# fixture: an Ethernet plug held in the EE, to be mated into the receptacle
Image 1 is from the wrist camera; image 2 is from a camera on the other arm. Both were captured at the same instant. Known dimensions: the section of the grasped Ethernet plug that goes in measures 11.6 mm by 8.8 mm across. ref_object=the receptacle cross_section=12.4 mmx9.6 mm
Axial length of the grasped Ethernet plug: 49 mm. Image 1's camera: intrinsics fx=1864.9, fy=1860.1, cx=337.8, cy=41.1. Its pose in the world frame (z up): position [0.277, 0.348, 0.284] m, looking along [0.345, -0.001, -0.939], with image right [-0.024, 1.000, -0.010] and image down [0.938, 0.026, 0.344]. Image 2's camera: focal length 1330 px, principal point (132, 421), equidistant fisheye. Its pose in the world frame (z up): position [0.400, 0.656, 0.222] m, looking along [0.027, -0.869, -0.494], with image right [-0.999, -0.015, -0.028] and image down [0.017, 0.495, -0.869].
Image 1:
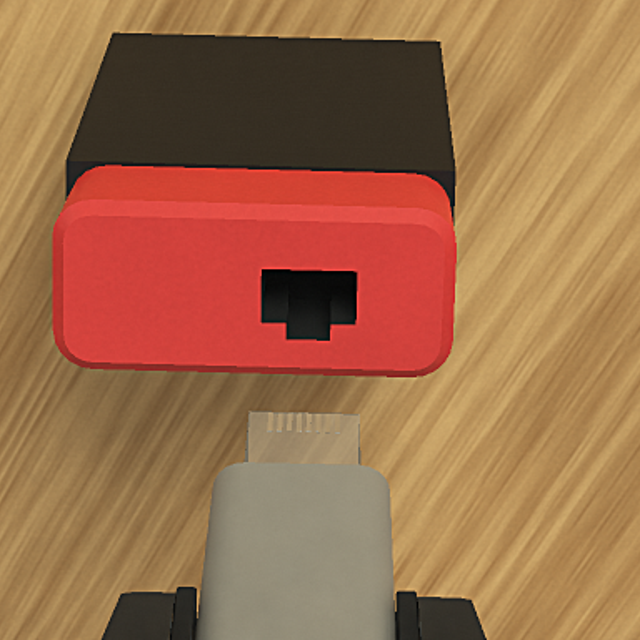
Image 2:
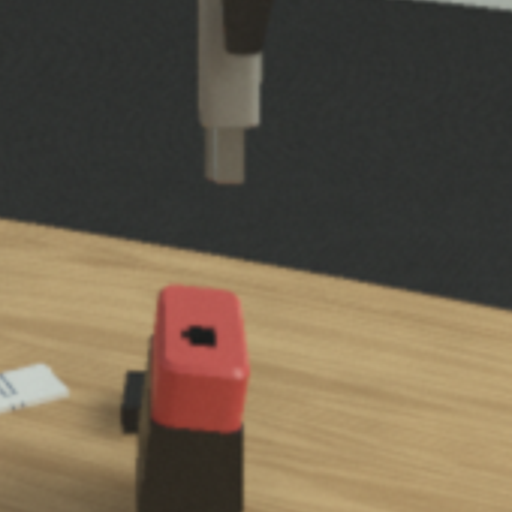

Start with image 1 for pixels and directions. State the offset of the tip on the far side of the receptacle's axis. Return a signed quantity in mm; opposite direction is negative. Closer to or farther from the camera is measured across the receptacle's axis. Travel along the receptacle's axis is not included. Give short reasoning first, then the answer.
Image 1: tip at (303, 438), receptacle at (308, 297)
Image 2: tip at (228, 175), receptacle at (202, 336)
Let g be the gap along the axis, d the offset away from image 1's camera, and s the offset to the right in image 1
s ≈ 0.4 mm
In image 1 it looks 14.8 mm out along the axis: 0.35 g + 0.94 d = 14.8
In image 2 it looks 40.1 mm out along the axis: 0.9 g - 0.03 d - 0.43 s = 40.1
Solving: g = 44.7 mm, d = -0.9 mm
Answer: -0.9
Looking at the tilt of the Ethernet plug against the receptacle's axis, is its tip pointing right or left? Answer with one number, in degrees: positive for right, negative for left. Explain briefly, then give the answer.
Tip at (303, 438)
30 mm back along its center line: (297, 618)
If it were straight, that would be at (295, 580)
The difference has a component of 3.8 px right
At about 11.13 px/mm, that's 3.8 / 11.13 = 0.3 mm
Its back end leans asin(0.3 / 30) = 1° that way, so its tip points left
Answer: -1
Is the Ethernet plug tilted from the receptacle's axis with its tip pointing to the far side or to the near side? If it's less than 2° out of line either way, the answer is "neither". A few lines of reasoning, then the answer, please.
Tip at (303, 438)
30 mm back along its center line: (297, 618)
If it were straight, that would be at (295, 580)
The difference has a component of 39.0 px to the far side
At about 10.11 px/mm, that's 39.0 / 10.11 = 3.9 mm
Its back end leans asin(3.9 / 30) = 7° that way, so its tip points to the near side
Answer: near side
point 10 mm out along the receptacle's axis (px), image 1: (307, 325)
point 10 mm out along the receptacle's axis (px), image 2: (207, 301)
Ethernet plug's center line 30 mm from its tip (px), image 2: (229, 58)
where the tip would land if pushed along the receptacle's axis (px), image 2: (205, 337)
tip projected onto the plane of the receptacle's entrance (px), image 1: (312, 291)
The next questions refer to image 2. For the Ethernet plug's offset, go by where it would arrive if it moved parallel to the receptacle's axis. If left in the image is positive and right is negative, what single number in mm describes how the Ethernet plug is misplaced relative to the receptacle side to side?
-0.9 mm
